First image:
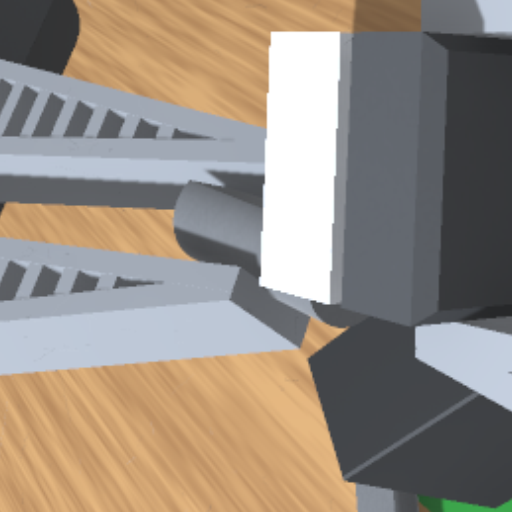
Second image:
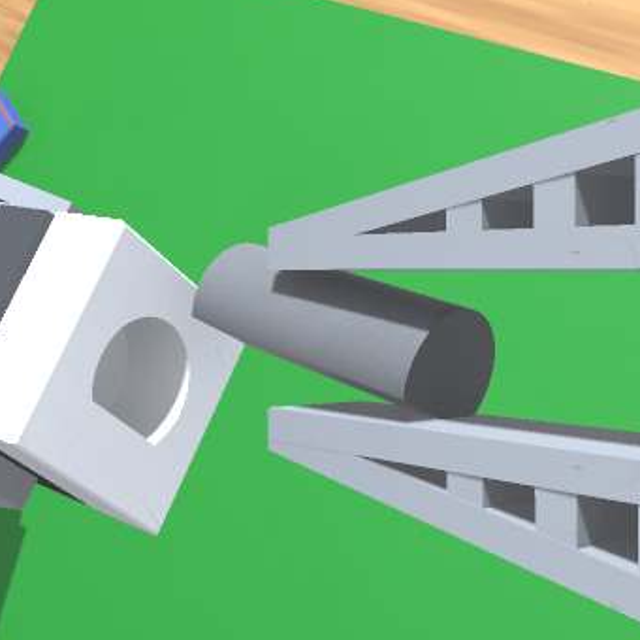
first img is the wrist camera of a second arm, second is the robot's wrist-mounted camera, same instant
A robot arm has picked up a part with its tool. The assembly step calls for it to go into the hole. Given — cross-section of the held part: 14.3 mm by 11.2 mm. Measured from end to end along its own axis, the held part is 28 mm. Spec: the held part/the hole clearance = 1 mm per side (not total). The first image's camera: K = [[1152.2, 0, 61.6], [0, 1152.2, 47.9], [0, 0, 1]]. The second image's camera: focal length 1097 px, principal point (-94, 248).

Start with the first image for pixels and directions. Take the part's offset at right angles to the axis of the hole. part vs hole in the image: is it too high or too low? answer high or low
low
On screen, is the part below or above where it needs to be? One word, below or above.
below
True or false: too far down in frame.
True
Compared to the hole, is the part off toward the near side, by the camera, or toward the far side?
Toward the far side, 6.4 mm.
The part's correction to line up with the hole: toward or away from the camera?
Toward
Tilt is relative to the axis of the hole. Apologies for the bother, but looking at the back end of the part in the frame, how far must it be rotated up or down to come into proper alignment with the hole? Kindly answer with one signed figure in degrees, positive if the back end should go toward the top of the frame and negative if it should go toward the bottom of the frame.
-7°
